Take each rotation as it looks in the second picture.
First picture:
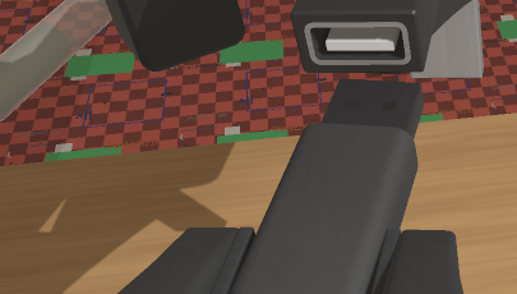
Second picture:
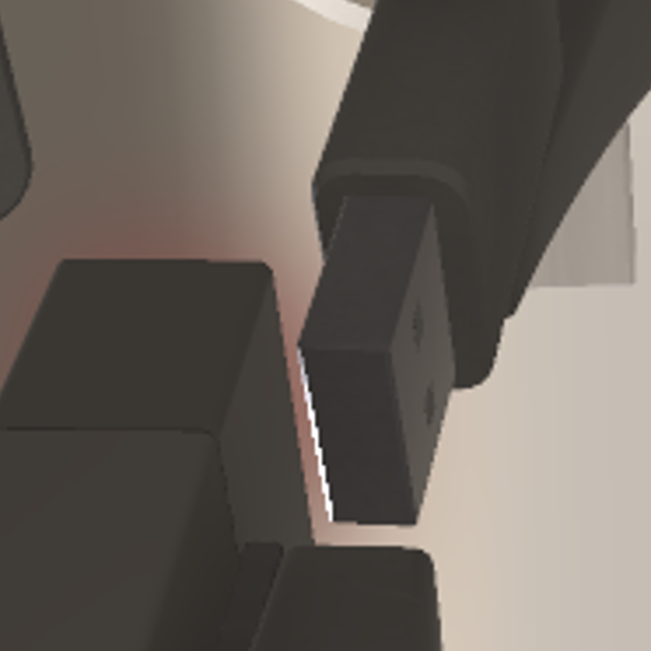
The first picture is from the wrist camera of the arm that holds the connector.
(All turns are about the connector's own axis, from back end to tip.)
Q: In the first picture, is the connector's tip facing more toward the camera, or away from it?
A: away
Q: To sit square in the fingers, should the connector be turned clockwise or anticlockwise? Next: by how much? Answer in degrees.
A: 0 degrees
